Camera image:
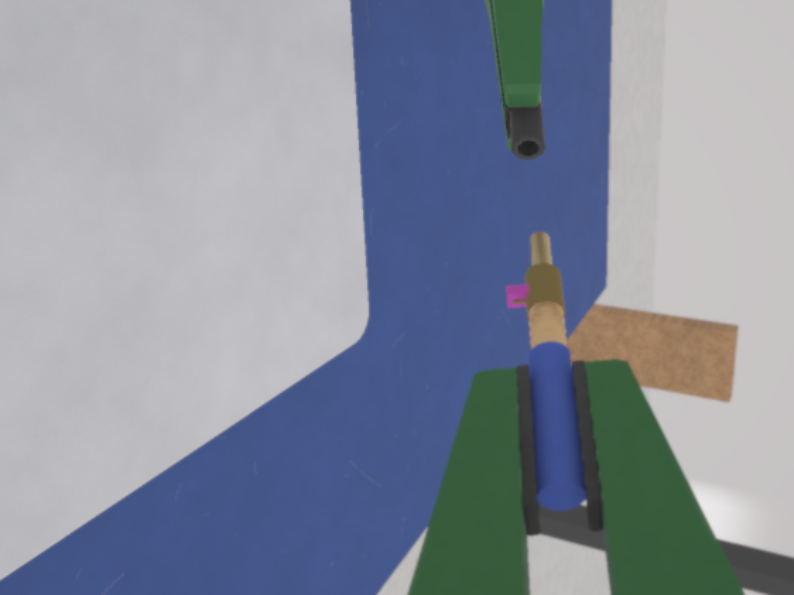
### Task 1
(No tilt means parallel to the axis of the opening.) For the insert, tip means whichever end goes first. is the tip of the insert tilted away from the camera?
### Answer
yes
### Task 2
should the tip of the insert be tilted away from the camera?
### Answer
no
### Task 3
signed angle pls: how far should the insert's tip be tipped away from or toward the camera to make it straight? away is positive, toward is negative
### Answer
-11°
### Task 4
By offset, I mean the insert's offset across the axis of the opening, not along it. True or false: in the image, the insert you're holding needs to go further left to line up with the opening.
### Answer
True
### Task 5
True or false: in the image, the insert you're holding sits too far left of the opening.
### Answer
False
